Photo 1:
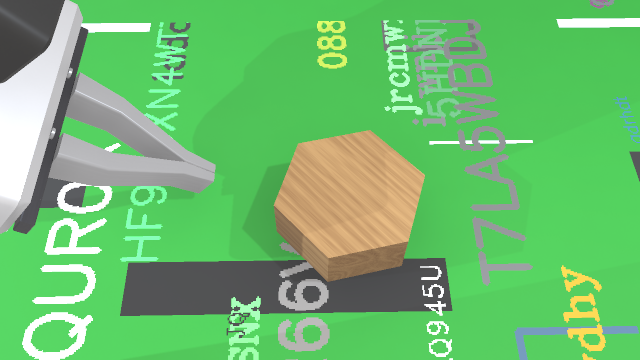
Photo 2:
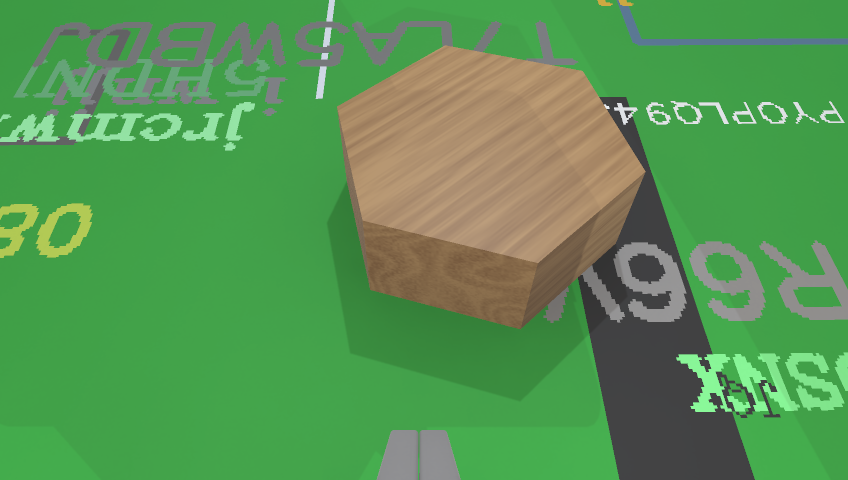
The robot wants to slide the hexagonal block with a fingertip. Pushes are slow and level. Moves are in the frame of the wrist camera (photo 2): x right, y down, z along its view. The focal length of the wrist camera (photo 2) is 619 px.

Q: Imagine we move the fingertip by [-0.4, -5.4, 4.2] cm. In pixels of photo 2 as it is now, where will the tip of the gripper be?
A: [403, 196]

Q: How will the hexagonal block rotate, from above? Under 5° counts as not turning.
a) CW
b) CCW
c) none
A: a
